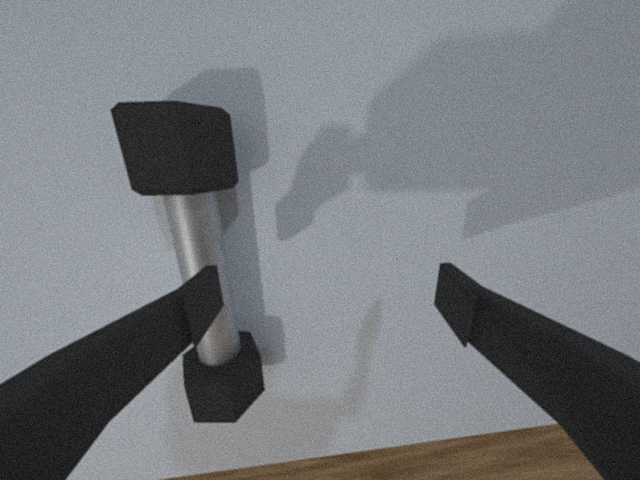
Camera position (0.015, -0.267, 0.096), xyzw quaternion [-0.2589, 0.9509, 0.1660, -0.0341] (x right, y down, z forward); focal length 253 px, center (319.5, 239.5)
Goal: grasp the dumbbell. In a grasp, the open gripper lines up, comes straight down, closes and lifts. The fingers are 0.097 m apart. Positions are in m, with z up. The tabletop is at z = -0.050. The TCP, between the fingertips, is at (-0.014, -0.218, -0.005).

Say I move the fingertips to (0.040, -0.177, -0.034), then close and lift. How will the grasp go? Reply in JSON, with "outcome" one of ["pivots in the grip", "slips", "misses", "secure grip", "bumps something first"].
{"outcome": "secure grip"}
